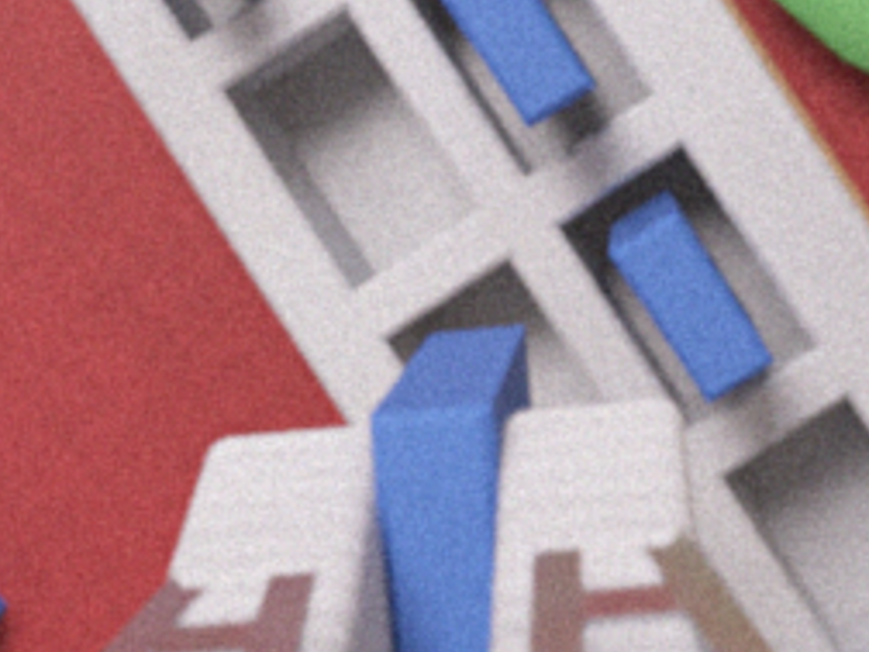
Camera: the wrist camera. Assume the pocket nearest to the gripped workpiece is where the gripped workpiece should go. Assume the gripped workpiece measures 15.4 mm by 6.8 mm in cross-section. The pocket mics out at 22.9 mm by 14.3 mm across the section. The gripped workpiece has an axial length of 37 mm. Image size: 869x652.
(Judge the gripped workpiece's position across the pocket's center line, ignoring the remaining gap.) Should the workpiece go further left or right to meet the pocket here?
left
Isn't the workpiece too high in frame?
Yes
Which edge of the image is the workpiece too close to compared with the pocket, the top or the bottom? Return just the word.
top
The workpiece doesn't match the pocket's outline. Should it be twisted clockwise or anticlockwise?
anticlockwise
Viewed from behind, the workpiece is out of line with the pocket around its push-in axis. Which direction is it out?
Clockwise
